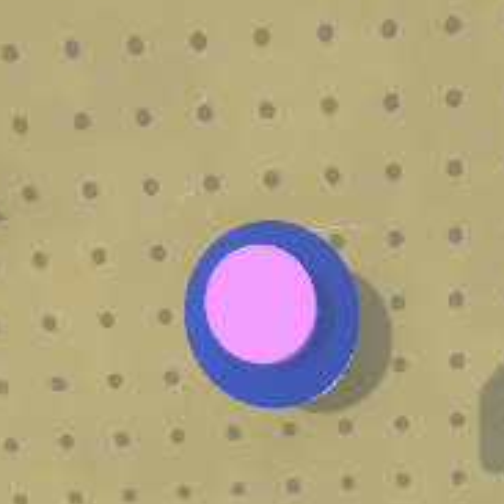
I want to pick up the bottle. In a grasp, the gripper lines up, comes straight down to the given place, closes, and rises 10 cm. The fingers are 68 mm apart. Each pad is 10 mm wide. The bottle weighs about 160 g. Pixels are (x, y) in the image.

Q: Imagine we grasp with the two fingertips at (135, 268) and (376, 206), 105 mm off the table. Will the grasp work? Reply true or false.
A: false
